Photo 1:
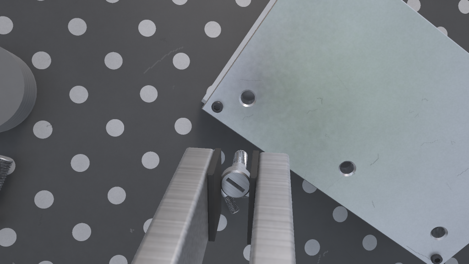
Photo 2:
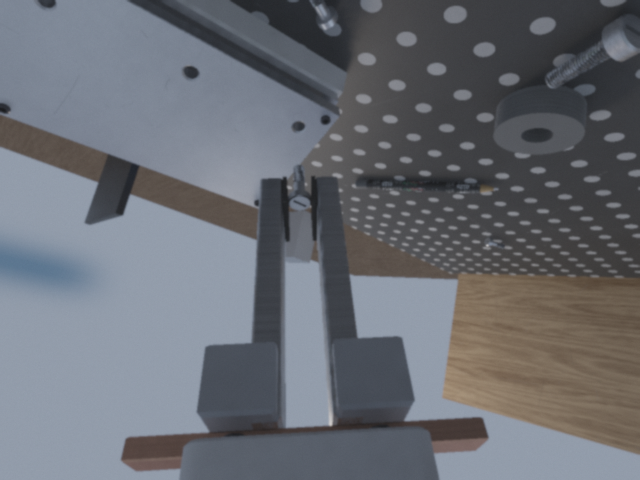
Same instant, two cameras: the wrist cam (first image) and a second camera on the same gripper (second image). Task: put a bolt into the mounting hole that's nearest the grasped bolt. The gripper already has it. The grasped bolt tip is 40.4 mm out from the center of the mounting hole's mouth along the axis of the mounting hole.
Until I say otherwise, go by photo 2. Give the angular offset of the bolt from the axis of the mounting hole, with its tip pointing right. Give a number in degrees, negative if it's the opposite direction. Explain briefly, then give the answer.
Tip at (298, 168)
20 mm back along its center line: (299, 202)
If it were straight, that would be at (300, 202)
The difference has a component of 0.5 px left
At about 2.41 px/mm, that's 0.5 / 2.41 = 0.2 mm
Its tail end leans asin(0.2 / 20) = 1° that way, so its tip points right
So: +1

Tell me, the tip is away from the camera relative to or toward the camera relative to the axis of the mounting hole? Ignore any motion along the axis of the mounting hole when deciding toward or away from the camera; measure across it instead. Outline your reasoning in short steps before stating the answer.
Photo 2: tip at (298, 168), mounting hole at (298, 127)
Photo 1: tip at (241, 156), mounting hole at (247, 98)
Let g be the gap along the axis, d the offset away from photo 2's camera, and s the offset to the right in photo 2
s ≈ -0.9 mm
In photo 2 it looks 17.3 mm out along the axis: 0.62 g + 0.78 d = 17.3
In photo 1 it looks 20.4 mm out along the axis: 0.27 g - 0.94 d + 0.22 s = 20.4
Solving: g = 40.7 mm, d = -10.2 mm
So: Toward
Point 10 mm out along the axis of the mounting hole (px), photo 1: (245, 104)
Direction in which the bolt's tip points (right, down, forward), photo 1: [0.10, -0.35, 0.93]
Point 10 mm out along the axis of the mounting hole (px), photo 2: (299, 140)
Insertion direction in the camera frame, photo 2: [-0.06, -0.81, 0.58]
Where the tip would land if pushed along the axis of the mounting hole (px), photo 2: (296, 110)
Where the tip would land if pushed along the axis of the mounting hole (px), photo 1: (249, 119)

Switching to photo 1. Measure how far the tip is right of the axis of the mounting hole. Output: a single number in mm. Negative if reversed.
+2.9

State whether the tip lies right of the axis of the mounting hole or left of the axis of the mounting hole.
Right
